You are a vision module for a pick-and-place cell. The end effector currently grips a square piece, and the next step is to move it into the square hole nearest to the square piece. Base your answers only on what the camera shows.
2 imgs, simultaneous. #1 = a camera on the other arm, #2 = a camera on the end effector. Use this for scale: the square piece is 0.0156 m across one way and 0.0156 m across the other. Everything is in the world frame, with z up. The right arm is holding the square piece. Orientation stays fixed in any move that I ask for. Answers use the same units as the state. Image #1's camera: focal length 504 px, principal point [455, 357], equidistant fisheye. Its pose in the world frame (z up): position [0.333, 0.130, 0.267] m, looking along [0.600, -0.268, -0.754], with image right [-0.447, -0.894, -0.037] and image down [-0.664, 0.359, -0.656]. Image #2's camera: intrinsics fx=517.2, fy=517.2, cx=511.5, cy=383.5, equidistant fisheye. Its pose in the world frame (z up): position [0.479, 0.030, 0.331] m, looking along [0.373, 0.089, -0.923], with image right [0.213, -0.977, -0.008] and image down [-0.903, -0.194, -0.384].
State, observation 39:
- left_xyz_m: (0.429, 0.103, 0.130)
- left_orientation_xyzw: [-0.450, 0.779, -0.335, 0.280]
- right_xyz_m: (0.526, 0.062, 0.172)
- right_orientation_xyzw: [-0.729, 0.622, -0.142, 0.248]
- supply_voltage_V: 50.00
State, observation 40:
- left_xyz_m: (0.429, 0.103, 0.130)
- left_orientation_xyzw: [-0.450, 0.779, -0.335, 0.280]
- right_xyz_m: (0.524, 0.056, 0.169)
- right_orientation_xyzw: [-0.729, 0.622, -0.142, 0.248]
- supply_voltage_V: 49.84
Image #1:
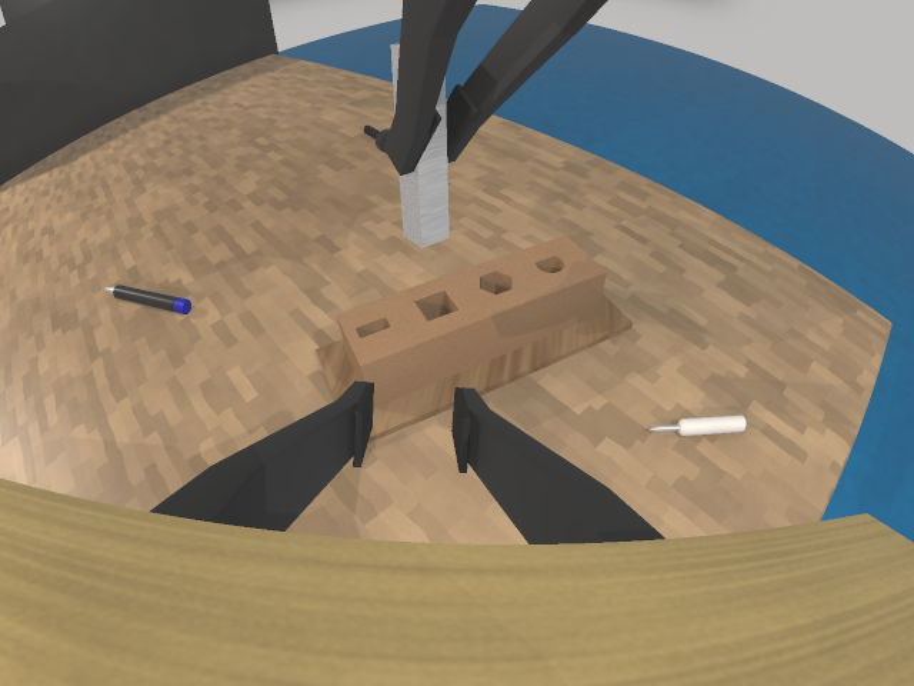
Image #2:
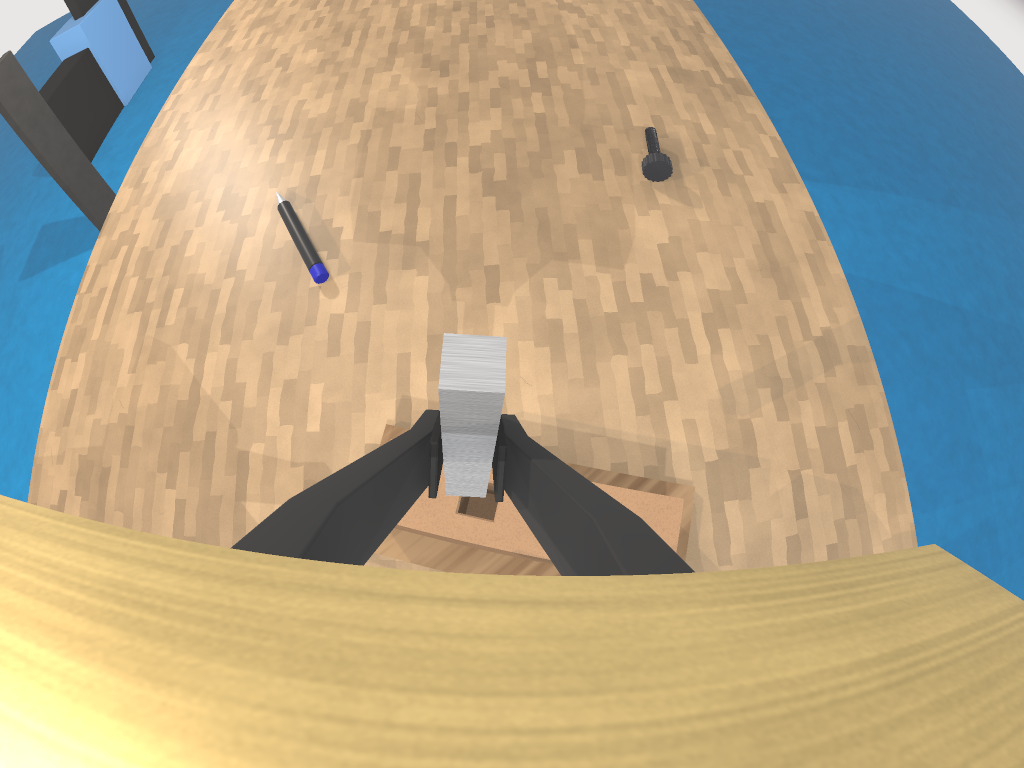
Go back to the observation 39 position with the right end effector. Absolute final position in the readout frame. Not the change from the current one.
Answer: (0.526, 0.062, 0.172)
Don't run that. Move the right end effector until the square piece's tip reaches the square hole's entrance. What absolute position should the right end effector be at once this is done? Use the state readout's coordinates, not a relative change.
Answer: (0.524, 0.054, 0.125)
